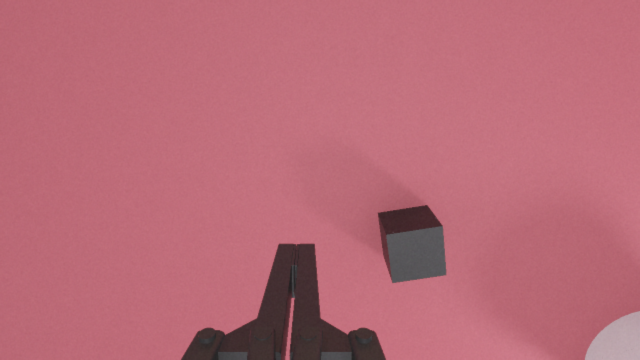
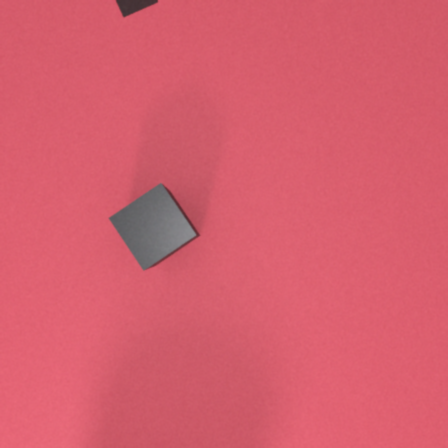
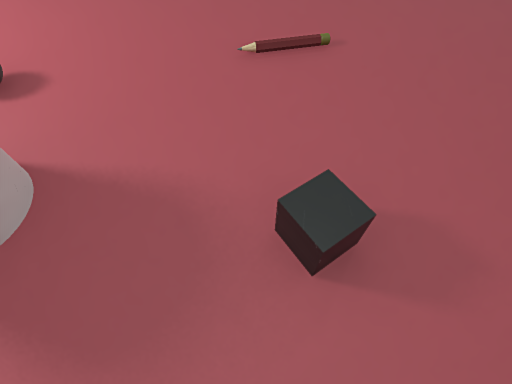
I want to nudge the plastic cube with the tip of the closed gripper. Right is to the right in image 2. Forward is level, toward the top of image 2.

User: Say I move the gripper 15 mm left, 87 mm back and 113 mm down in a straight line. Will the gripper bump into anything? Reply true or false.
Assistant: true
